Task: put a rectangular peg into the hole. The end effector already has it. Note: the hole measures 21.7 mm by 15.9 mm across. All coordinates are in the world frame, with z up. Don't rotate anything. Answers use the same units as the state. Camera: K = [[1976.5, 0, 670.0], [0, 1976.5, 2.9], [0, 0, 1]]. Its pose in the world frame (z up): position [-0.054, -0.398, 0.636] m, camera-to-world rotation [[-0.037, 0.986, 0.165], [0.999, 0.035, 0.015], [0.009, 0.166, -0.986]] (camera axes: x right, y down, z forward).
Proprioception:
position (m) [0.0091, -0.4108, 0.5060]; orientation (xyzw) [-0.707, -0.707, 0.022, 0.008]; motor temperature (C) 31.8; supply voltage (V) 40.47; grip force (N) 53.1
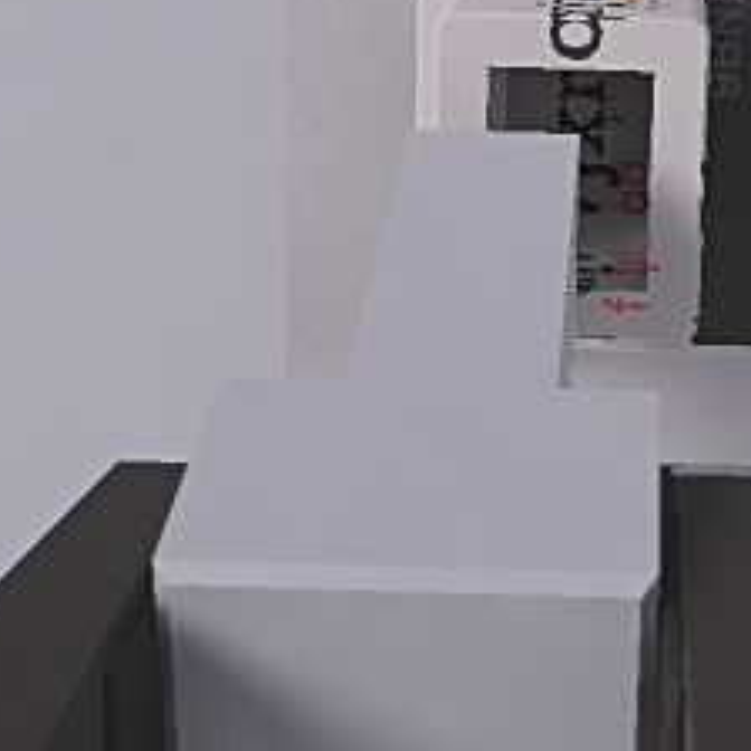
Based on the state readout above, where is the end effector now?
[0.0091, -0.4108, 0.5060]

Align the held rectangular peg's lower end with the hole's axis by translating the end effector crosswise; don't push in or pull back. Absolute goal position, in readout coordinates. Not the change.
[0.0053, -0.4044, 0.5060]
